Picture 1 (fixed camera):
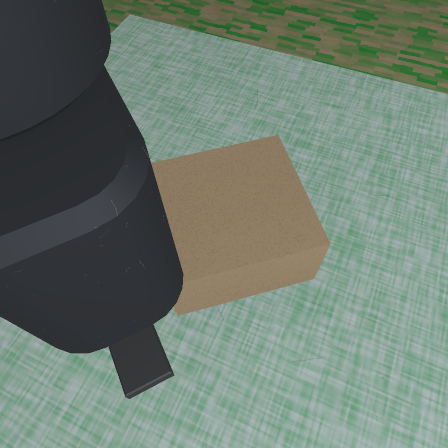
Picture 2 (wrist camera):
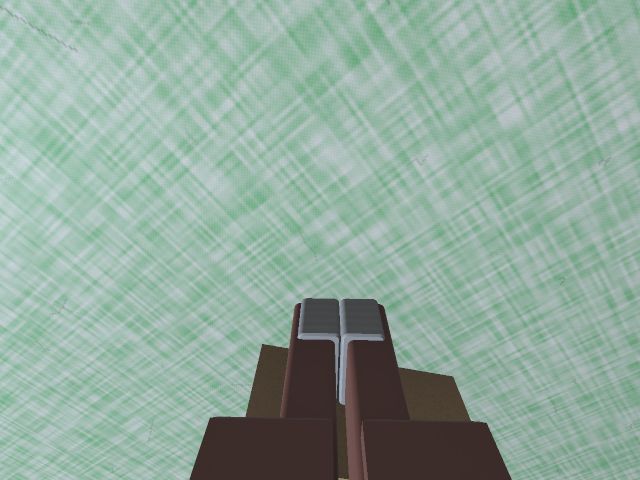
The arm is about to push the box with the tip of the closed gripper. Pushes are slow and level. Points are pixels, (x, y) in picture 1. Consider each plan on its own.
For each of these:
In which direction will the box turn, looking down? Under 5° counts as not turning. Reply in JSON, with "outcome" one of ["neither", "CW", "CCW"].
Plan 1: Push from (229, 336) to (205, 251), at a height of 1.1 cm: {"outcome": "CW"}
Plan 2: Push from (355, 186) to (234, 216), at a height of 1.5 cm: {"outcome": "CCW"}
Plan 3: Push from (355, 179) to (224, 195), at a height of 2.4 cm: {"outcome": "CCW"}
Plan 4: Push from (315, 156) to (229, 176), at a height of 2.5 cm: {"outcome": "CCW"}
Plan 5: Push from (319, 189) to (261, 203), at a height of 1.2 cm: {"outcome": "CCW"}
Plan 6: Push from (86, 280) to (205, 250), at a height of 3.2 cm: {"outcome": "CCW"}
